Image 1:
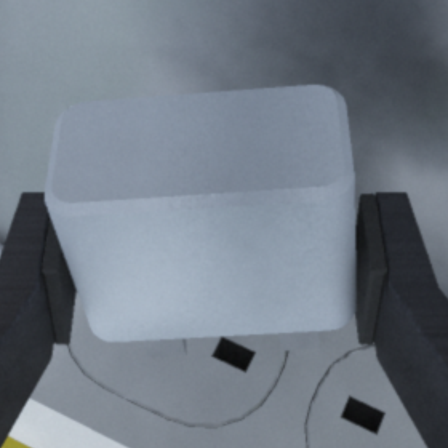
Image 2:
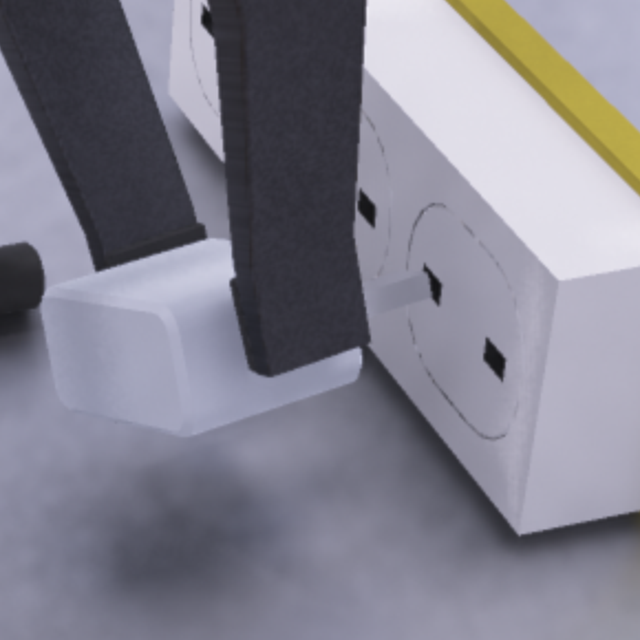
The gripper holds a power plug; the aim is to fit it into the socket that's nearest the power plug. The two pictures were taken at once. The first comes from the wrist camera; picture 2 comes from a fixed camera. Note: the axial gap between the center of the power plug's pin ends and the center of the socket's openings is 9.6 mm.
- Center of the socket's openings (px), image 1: (177, 328)
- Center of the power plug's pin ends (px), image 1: (233, 343)
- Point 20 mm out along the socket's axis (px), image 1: (183, 269)
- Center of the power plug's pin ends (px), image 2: (377, 277)
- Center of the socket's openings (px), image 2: (462, 321)
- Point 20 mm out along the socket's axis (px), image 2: (345, 342)
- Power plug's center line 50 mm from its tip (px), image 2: (110, 361)
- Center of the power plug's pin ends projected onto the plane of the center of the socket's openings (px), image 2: (432, 267)
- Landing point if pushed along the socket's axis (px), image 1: (228, 369)
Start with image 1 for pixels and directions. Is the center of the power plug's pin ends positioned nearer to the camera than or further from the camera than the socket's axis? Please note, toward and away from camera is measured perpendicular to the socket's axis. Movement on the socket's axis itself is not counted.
Nearer
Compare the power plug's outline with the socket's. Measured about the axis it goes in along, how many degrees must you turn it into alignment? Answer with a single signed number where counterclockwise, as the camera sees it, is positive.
-25 degrees
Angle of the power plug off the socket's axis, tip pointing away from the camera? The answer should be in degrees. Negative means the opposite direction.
-3
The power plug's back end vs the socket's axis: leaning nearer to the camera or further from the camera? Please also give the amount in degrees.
Further, 3 degrees
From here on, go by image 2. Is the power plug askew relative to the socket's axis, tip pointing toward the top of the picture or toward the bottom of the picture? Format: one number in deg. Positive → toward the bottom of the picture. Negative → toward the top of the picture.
-6
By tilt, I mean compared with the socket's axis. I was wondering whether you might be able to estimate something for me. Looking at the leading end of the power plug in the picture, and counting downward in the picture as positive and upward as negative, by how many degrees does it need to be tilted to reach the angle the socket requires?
+6°
